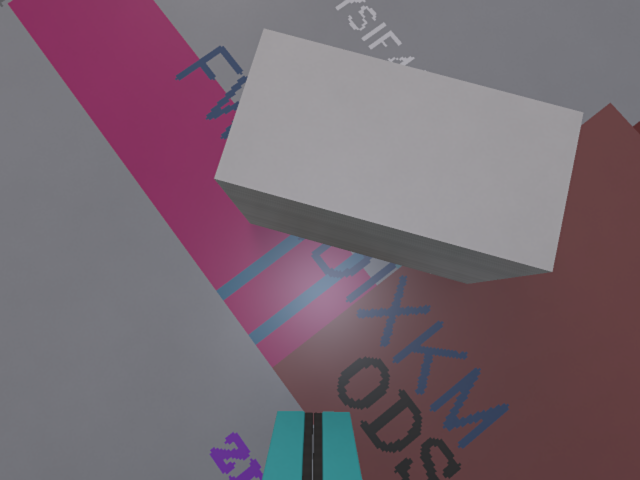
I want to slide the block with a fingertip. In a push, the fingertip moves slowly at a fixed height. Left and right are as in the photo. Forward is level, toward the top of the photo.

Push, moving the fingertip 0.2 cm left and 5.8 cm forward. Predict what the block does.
It slides, and turns clockwise by about 25° (seen from above).
